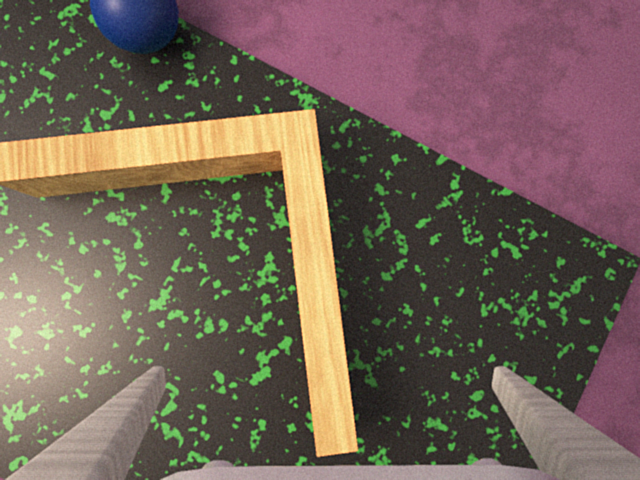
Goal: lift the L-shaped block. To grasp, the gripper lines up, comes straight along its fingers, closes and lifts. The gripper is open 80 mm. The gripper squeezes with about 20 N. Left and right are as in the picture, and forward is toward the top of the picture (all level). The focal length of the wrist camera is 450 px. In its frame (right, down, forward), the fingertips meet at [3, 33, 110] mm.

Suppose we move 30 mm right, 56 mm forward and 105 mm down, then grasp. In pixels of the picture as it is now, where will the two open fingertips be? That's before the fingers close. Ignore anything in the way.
[298, 217] and [460, 219]

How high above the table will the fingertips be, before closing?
16 mm

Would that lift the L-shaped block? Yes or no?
No
